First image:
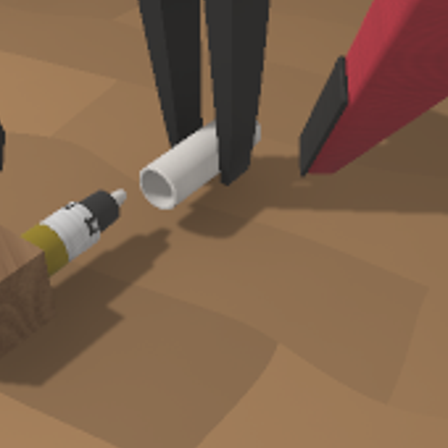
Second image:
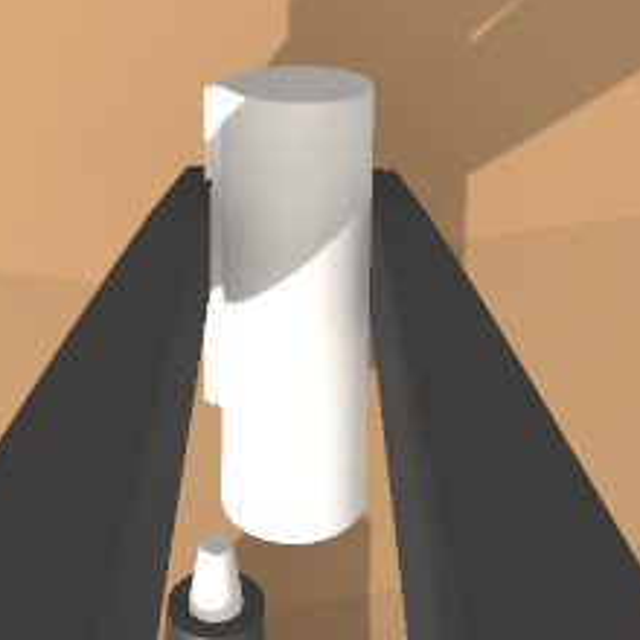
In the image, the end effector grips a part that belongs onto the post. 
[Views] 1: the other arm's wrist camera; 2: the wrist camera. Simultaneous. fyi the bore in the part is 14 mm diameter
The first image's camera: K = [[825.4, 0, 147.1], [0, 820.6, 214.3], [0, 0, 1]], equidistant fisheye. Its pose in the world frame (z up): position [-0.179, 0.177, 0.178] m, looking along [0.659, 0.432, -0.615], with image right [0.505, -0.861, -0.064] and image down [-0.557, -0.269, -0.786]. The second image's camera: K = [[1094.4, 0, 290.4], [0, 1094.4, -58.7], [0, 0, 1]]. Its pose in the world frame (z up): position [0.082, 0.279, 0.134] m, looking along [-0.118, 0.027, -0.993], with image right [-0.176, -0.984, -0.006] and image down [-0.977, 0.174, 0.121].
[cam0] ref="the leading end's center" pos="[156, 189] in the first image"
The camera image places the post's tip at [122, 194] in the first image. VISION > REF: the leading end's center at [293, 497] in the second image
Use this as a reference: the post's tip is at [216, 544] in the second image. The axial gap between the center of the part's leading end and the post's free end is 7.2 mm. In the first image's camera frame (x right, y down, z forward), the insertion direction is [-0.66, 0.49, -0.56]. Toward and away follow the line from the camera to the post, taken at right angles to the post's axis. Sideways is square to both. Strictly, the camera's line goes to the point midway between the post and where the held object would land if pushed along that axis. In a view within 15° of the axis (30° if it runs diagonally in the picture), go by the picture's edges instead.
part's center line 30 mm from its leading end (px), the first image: [212, 148]
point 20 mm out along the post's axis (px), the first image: [162, 166]
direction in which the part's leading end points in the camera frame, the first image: [-0.66, 0.50, -0.57]
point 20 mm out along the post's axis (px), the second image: [218, 381]
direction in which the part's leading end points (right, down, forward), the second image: [-0.01, 0.99, 0.12]
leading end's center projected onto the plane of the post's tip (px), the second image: [292, 556]
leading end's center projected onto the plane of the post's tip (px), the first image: [142, 199]
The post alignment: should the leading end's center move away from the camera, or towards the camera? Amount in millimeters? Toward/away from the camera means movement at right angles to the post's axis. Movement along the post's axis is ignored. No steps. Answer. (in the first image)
away, 7.4 mm
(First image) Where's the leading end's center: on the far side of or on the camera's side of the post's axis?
camera's side
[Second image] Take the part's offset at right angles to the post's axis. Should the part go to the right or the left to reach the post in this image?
The left
